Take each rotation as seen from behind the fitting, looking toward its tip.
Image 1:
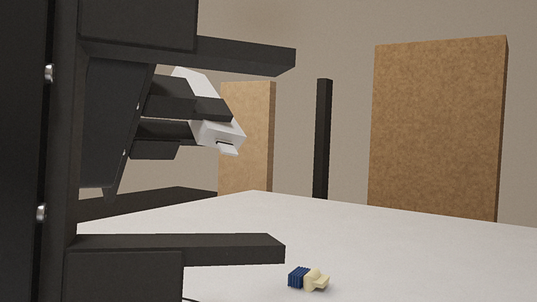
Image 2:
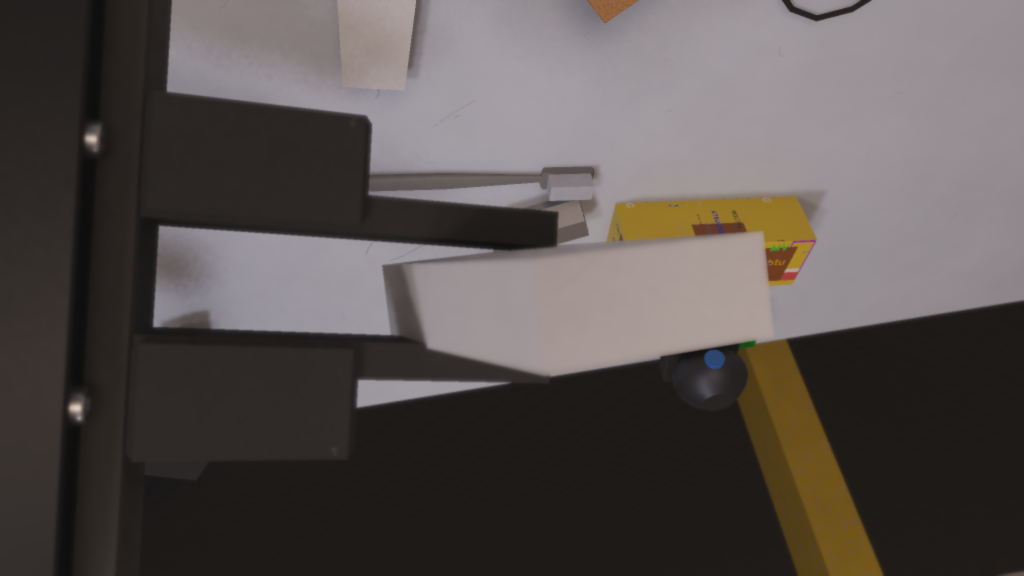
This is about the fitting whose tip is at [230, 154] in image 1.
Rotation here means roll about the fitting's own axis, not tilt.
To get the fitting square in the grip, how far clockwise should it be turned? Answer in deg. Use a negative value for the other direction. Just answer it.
10
